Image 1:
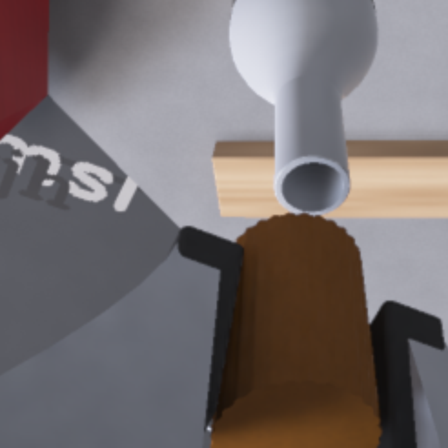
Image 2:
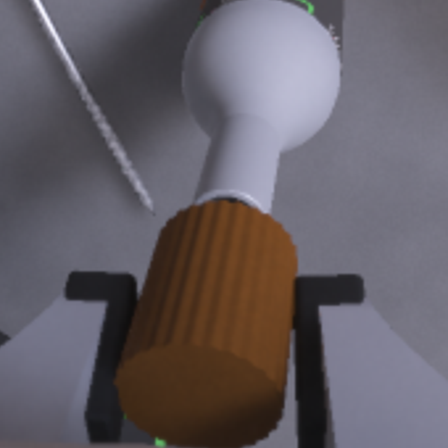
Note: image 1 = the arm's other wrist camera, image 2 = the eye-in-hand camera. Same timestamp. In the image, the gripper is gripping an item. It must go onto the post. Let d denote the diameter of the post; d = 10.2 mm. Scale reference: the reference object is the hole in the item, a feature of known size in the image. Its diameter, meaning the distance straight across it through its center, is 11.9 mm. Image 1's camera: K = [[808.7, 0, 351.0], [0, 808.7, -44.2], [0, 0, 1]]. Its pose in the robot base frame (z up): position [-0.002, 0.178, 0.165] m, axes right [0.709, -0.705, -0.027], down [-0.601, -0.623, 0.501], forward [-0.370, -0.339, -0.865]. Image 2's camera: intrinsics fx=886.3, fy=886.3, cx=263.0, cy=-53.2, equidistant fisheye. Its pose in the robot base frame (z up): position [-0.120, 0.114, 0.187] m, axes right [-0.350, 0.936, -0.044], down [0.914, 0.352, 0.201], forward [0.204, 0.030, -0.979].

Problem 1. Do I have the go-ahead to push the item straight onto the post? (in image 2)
No. Move the item 1 mm to the left and 4 mm away from the viewer. Then slide it straight on.
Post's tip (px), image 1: (312, 187)
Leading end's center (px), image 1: (294, 265)
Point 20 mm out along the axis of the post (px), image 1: (319, 308)
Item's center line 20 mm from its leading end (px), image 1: (296, 416)
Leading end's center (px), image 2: (226, 256)
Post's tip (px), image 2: (228, 222)
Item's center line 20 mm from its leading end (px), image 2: (201, 382)
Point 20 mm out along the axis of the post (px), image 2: (203, 328)
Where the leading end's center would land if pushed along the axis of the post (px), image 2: (238, 202)
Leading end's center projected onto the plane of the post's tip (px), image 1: (293, 203)
